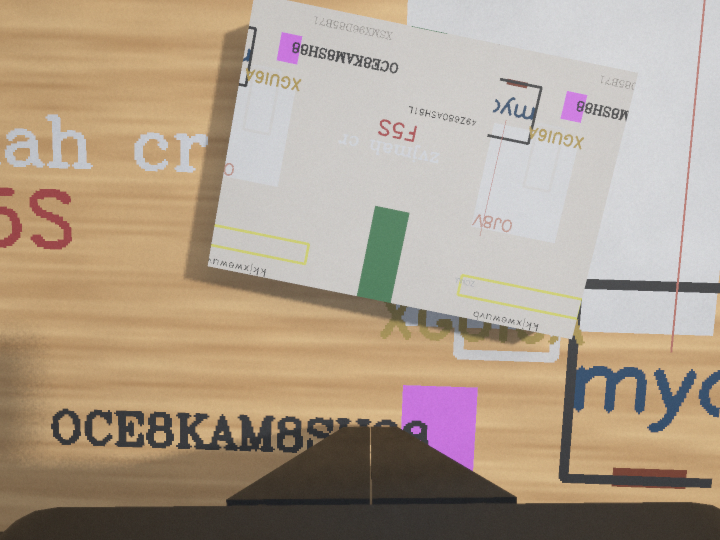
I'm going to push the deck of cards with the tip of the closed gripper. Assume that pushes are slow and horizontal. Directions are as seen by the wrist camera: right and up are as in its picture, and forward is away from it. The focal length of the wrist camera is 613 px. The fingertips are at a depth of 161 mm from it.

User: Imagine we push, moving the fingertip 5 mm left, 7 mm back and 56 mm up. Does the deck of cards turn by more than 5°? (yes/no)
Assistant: yes

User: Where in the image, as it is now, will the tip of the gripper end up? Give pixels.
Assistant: [351, 221]

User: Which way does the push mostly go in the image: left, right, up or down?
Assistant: up
